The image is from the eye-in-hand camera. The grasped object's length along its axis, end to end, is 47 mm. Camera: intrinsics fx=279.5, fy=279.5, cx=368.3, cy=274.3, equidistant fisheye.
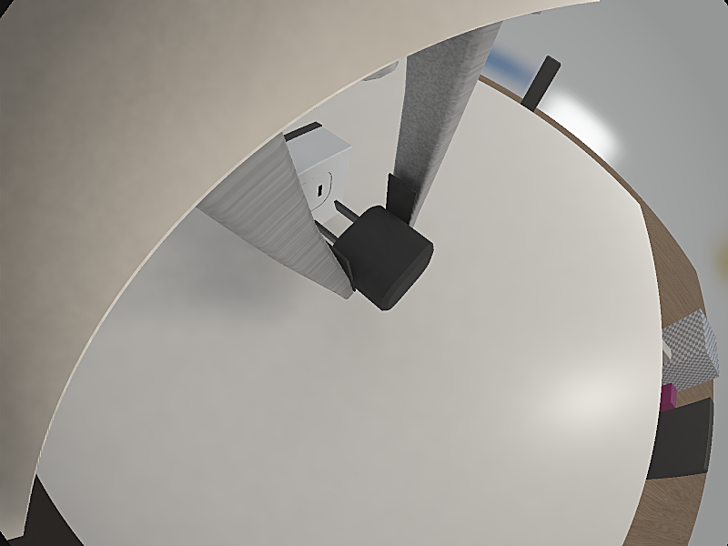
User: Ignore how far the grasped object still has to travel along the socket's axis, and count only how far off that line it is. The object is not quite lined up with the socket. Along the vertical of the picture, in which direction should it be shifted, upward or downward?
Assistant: Upward

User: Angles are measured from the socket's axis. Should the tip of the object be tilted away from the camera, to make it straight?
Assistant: No

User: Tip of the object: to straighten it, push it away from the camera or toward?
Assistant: Toward

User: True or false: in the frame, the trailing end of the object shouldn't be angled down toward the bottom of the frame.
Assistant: False

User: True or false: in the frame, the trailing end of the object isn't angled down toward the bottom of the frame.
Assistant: True

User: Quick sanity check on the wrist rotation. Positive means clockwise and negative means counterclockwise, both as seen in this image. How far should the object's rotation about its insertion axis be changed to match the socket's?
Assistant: 16°

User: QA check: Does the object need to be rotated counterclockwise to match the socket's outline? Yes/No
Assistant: No
